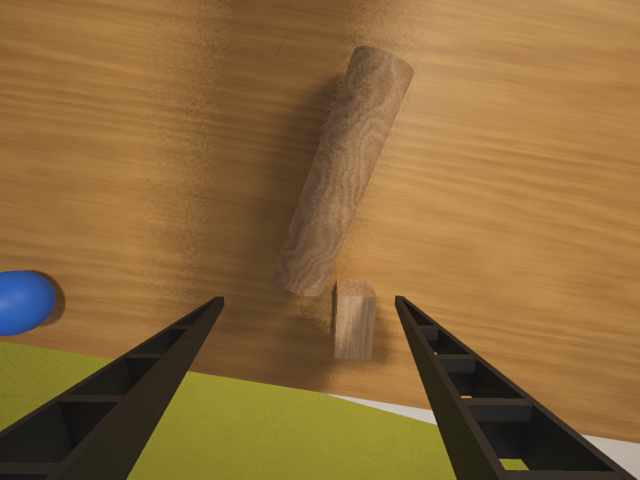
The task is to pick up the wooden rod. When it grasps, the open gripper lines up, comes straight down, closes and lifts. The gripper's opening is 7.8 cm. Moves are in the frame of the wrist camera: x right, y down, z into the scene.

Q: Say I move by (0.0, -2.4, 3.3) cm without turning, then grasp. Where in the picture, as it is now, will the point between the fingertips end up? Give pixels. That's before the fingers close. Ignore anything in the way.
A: (311, 246)

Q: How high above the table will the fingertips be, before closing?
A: 4.1 cm

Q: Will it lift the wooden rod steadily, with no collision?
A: No.

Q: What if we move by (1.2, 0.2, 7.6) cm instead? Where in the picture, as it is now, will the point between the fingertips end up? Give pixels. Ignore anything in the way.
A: (329, 282)

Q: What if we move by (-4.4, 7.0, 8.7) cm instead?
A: (253, 371)

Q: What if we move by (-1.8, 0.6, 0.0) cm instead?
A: (269, 313)

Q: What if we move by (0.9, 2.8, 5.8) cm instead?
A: (326, 325)

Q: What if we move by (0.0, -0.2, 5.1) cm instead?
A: (311, 281)

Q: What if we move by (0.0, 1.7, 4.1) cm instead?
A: (311, 316)

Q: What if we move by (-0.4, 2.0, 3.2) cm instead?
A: (302, 324)

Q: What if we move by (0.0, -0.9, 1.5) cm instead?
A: (309, 277)
